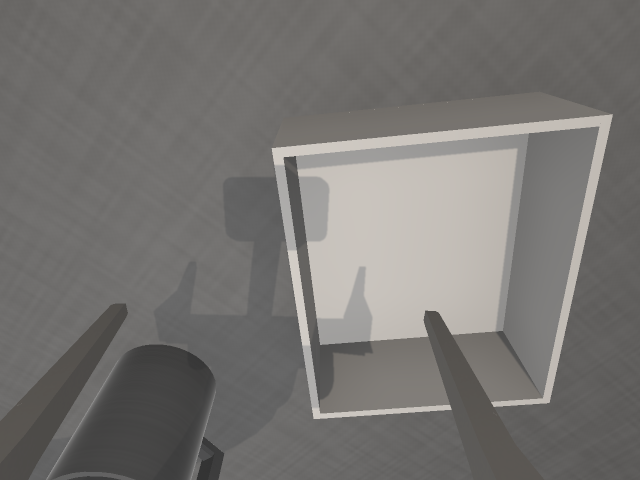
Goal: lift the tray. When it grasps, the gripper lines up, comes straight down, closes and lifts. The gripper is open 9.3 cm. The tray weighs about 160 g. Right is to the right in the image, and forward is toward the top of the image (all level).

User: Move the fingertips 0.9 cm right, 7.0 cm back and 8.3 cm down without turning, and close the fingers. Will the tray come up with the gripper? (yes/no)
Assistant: yes

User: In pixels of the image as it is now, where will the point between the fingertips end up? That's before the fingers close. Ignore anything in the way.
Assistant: [311, 321]

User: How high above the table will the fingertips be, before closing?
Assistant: 2.9 cm

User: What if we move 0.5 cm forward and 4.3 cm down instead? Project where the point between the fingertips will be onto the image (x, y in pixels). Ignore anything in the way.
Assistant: [285, 234]

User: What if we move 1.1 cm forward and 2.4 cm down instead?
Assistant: [281, 243]

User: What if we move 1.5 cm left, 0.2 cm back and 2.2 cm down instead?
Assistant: [242, 279]

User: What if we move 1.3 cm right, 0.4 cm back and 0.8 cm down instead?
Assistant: [318, 308]

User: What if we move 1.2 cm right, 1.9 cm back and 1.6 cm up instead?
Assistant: [315, 396]

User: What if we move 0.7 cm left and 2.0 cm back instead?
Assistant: [257, 359]

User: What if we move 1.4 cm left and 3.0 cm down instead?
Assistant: [247, 262]

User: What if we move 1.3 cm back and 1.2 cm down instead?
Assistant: [281, 320]
